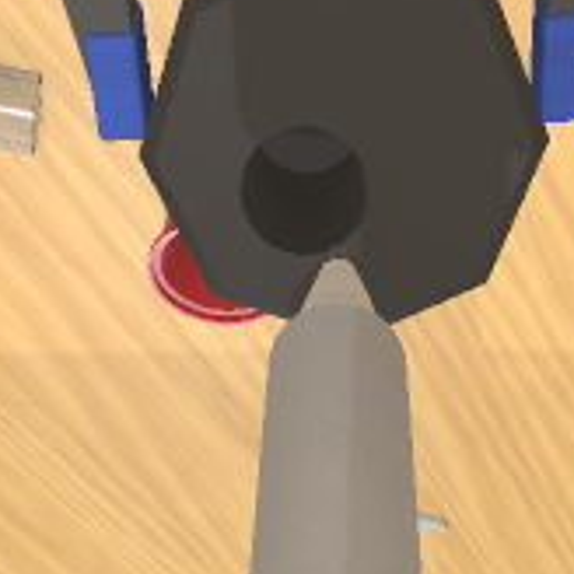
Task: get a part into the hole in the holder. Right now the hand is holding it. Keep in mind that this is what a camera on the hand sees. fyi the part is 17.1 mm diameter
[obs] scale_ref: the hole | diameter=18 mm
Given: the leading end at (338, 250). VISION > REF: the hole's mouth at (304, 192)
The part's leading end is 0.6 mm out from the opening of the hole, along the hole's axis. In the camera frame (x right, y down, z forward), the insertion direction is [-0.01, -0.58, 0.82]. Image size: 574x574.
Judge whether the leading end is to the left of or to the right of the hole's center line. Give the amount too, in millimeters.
right, 4.9 mm
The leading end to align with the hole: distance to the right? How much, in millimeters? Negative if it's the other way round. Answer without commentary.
-4.9
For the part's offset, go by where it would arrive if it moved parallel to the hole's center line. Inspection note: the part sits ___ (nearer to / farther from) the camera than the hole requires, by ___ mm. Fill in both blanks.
Farther from, 8.0 mm
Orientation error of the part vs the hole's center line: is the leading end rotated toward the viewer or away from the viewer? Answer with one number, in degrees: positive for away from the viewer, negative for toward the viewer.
-3
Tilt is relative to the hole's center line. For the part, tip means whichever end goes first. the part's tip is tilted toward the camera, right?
yes
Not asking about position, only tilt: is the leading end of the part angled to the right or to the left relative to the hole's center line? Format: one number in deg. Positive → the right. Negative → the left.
1
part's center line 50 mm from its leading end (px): (337, 420)
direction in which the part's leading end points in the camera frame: [0.00, -0.62, 0.78]
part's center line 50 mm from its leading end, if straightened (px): (342, 398)
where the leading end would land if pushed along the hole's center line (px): (338, 248)
